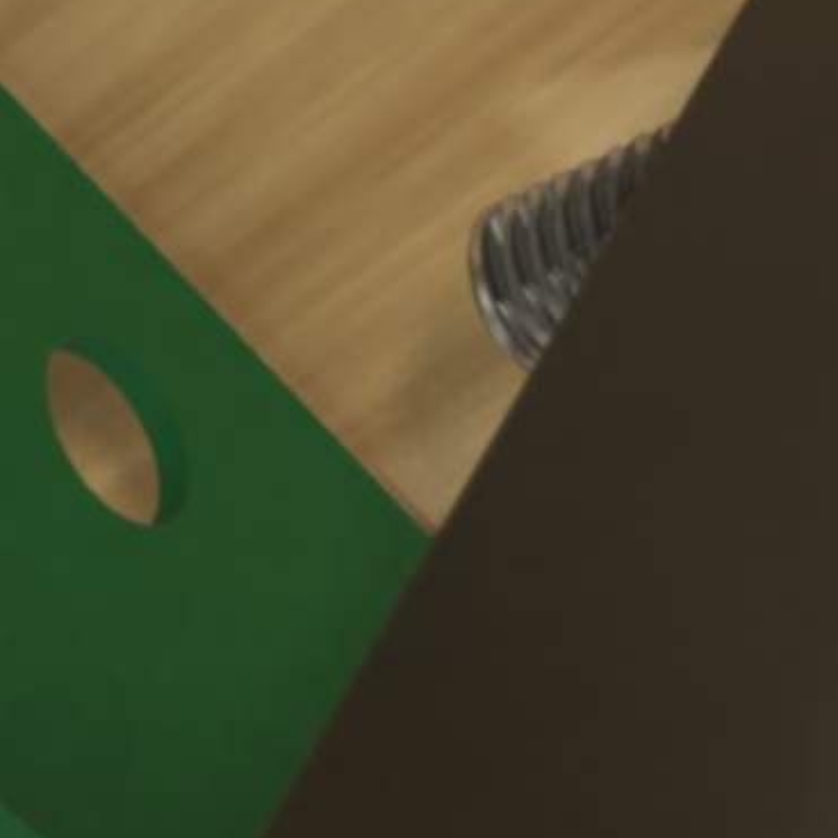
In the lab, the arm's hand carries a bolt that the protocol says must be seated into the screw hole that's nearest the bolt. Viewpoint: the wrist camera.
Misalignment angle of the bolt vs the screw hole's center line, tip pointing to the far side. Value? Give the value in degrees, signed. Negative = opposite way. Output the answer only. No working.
9
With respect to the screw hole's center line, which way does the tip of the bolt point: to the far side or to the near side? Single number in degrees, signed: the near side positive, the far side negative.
-9
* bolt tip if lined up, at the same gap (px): x=481, y=240
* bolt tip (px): x=526, y=295
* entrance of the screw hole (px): x=119, y=428
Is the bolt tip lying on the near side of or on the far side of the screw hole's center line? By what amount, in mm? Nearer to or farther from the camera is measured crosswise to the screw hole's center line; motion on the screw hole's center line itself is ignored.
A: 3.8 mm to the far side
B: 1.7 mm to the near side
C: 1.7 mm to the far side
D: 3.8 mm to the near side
C
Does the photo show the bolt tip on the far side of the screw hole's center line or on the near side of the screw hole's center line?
far side
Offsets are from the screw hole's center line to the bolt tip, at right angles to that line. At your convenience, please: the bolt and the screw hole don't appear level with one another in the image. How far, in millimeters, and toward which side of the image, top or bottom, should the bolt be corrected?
Toward the top, 3.4 mm
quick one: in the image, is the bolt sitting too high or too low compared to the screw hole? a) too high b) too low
b
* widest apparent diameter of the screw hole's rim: 209 px
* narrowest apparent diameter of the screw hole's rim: 112 px
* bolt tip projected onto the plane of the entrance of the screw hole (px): x=168, y=480
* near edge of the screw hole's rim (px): x=67, y=454
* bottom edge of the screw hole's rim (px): x=169, y=520
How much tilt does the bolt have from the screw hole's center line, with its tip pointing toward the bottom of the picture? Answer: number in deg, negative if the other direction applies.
-2
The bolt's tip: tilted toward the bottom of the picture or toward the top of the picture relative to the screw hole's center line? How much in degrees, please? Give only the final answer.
up, 2 degrees
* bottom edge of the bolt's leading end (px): x=568, y=381
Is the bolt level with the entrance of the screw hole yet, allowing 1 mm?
no
